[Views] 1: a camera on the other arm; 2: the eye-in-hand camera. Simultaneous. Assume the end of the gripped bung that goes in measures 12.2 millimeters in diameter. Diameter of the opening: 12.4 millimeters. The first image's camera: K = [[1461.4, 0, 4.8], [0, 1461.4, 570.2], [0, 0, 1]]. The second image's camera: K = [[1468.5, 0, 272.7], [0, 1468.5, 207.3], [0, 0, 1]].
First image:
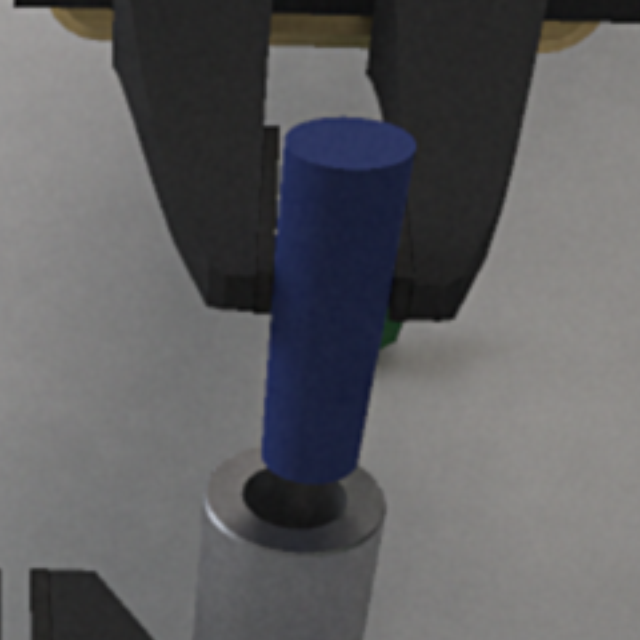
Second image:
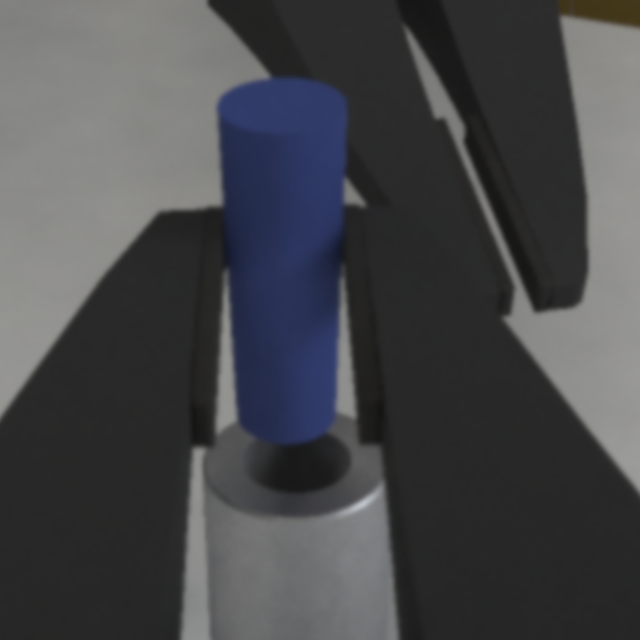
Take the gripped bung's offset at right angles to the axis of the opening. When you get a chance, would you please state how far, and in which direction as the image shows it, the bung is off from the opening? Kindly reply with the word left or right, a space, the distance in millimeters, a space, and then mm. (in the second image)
left 1.1 mm

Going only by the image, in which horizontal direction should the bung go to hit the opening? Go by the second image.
Rightward

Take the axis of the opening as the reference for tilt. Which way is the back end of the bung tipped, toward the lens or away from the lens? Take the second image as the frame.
Toward the lens

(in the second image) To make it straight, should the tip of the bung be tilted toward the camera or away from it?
The tip should be tilted 2° toward the camera.

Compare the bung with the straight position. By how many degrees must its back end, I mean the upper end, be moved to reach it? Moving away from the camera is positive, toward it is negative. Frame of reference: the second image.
+2°
